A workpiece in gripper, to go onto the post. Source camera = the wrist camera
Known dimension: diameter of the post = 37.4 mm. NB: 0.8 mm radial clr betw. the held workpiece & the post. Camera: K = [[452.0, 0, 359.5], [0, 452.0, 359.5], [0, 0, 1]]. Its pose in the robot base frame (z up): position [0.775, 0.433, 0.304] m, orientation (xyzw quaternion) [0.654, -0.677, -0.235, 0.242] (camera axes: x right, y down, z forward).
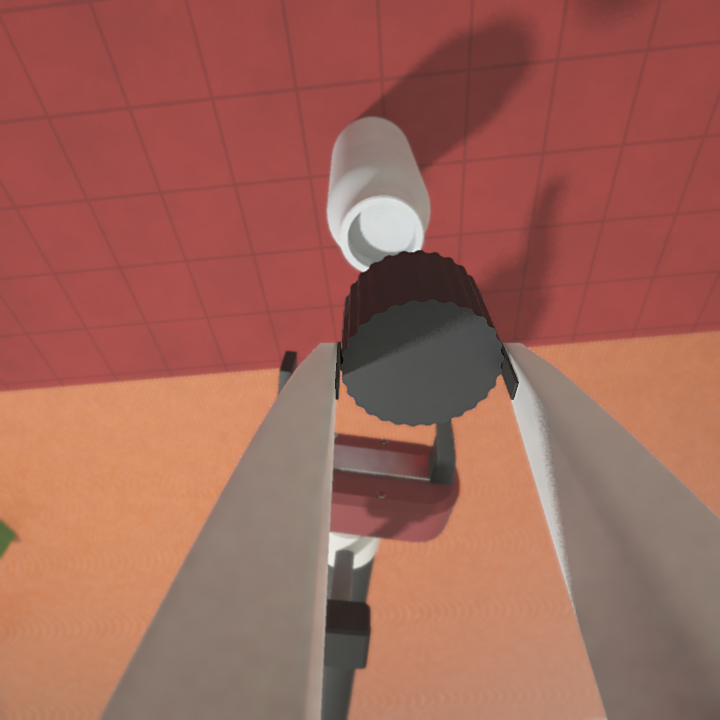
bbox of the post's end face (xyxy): [341, 197, 422, 274]

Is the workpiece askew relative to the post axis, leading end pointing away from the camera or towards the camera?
away

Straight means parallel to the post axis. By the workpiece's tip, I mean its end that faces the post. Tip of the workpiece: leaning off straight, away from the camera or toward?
Away

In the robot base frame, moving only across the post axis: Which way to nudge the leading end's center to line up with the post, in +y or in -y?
+y
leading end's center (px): (411, 314)
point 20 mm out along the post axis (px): (384, 259)

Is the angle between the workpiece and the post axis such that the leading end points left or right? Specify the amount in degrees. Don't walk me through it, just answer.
right, 1 degree
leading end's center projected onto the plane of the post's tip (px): (394, 227)

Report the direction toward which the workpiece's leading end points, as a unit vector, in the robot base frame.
[-0.03, -0.02, -1.00]
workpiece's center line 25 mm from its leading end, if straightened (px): (421, 364)
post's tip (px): (381, 238)

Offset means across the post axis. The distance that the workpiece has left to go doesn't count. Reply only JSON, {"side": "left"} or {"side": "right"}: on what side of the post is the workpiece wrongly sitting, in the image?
{"side": "right"}

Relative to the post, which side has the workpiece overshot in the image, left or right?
Right

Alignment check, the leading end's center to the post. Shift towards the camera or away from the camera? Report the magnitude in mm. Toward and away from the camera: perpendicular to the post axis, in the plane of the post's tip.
away, 4.0 mm

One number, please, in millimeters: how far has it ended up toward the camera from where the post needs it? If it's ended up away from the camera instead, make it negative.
+4.0 mm

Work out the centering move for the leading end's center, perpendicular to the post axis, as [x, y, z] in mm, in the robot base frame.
[-5.0, 5.6, 0.0]
